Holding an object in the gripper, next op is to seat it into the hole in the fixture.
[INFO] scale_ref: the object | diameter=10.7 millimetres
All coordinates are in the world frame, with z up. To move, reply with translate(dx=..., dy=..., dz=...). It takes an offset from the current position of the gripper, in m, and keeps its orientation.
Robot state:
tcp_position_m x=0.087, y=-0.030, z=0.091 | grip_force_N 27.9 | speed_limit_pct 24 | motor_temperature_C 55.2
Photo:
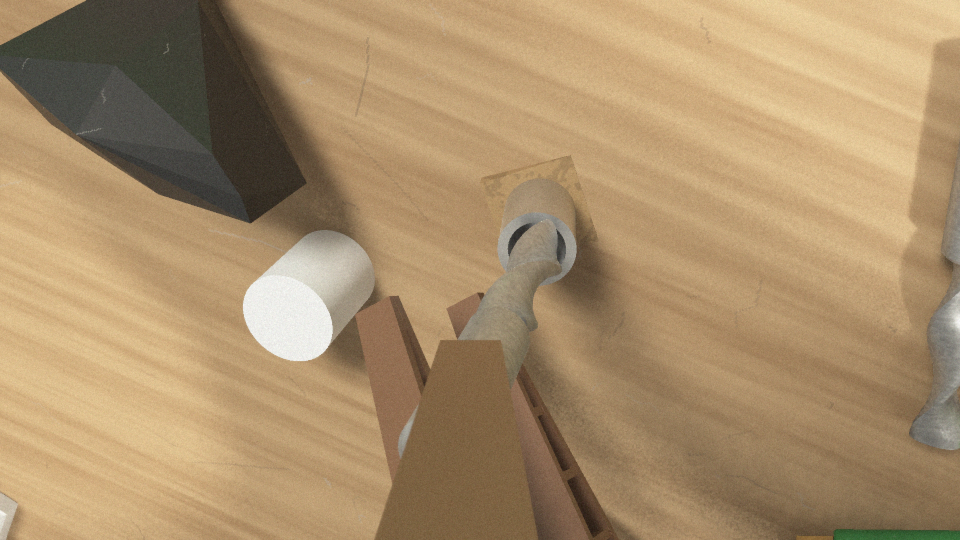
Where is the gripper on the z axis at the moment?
0.091
